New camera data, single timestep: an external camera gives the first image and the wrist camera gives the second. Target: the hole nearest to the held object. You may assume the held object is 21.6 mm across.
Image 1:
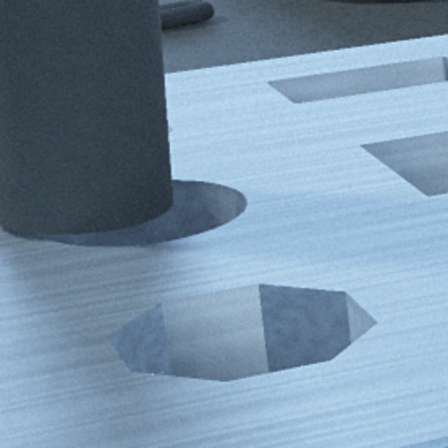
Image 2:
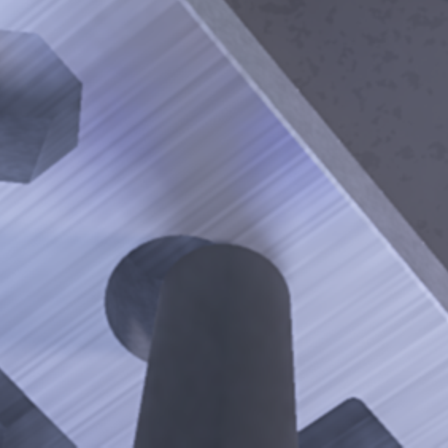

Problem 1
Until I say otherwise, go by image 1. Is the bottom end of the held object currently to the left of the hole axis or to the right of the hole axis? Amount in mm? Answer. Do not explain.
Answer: left, 6.7 mm

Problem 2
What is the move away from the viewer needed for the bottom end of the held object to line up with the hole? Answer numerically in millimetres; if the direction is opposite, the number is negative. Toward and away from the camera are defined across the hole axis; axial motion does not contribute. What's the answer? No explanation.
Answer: -3.0

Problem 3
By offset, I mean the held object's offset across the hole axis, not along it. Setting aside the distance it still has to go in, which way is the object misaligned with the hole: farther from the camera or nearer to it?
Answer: Farther

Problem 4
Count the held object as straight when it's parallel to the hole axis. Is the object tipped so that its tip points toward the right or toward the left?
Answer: Its tip points toward the left.

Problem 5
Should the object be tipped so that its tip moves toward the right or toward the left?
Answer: Its tip should move toward the right.

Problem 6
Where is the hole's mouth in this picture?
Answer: [140, 211]

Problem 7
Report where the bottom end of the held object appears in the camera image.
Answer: [79, 204]

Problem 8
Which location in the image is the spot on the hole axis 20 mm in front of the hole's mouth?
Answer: [116, 44]

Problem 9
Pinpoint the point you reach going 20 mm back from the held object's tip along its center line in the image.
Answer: [64, 38]

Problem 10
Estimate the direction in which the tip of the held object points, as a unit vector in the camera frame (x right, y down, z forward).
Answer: [-0.03, 0.92, 0.40]

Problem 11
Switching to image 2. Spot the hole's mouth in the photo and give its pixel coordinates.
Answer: [180, 303]

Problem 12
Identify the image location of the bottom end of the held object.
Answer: [224, 303]

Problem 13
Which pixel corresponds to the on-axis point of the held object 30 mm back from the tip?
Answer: [217, 417]

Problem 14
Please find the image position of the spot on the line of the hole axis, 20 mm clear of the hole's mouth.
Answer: [177, 374]

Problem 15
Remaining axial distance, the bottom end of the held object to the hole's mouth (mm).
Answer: 0.8 mm

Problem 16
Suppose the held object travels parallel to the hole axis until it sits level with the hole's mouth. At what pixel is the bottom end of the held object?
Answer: [224, 300]

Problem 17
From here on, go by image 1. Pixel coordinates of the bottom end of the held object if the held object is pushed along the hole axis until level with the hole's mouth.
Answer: [80, 210]

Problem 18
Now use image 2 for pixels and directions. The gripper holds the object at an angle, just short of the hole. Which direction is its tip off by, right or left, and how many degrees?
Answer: Right, 3 degrees

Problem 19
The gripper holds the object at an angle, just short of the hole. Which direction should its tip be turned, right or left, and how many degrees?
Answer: Left, 3 degrees
